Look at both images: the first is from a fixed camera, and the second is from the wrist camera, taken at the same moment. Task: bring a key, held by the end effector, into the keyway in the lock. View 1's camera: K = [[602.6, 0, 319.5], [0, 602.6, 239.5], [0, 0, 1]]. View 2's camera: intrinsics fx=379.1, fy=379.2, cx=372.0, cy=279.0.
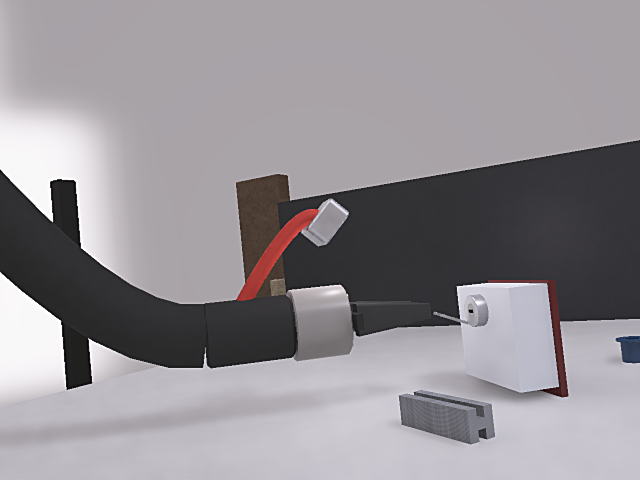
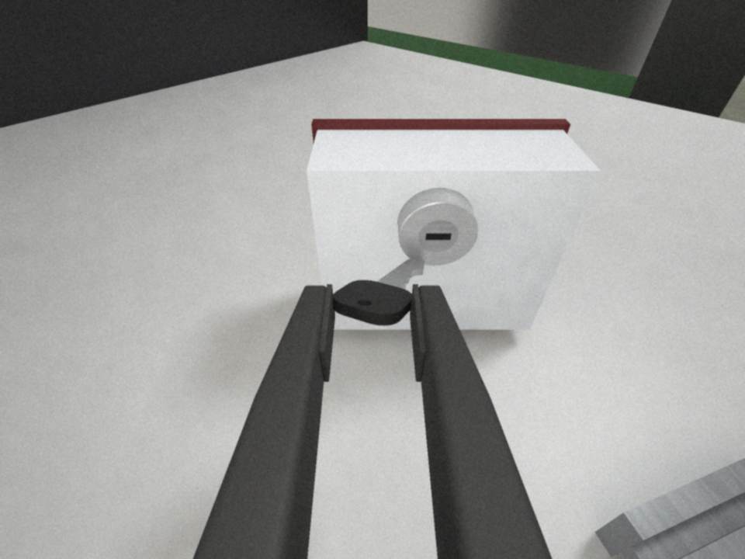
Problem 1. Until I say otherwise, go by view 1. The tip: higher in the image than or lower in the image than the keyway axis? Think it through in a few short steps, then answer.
Tip at (468, 323), keyway at (471, 311)
Gap along the axis ≈ 1.2 mm
Pushed straight in, it lands at (469, 323)
Its miss has a component of 11.8 px toward the bottom of the picture
Scale that way ≈ 1.08 px/mm
Offset = 11.8 / 1.08 = 10.9 mm
=> Lower

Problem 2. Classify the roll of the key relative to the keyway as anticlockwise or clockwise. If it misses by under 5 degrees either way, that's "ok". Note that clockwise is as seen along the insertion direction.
ok

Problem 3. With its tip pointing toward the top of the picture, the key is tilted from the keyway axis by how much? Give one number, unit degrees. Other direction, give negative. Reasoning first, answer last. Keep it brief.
Tip at (468, 323)
30 mm back along its center line: (437, 313)
If it were straight, that would be at (438, 327)
The difference has a component of 13.4 px toward the top of the picture
At about 1.08 px/mm, that's 13.4 / 1.08 = 12.4 mm
Its rear end leans asin(12.4 / 30) = 24° that way, so its tip points toward the bottom of the picture
=> -24

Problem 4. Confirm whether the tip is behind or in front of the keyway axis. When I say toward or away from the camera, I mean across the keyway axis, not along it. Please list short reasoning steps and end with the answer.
View 1: tip at (468, 323), keyway at (471, 311)
View 2: tip at (421, 262), keyway at (438, 236)
Let g be the gap along the axis, d the offset away from view 1's camera, and s the offset downward in view 1
s ≈ 10.9 mm
In view 1 it looks 3.9 mm out along the axis: 0.91 g + 0.42 d = 3.9
In view 2 it looks -8.5 mm across the axis (right is positive): -0.99 d - 0.16 s = -8.5
Solving: g = 1.1 mm, d = 6.8 mm
=> Behind

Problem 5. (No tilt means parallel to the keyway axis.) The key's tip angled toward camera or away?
toward

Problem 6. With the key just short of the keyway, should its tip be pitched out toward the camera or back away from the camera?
Back away from the camera
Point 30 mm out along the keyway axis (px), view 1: (440, 314)
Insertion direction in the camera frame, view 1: [0.97, -0.09, 0.21]
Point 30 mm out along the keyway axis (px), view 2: (450, 293)
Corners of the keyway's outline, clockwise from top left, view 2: (426, 233), (451, 233), (450, 240), (425, 240)
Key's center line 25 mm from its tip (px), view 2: (397, 281)
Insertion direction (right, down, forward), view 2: [0.00, -0.69, 0.73]
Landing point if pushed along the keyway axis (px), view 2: (420, 260)

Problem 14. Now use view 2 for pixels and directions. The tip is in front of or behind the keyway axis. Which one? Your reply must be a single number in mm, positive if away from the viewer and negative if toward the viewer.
+10.0

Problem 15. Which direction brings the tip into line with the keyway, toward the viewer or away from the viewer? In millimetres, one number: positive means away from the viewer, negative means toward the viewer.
-10.0
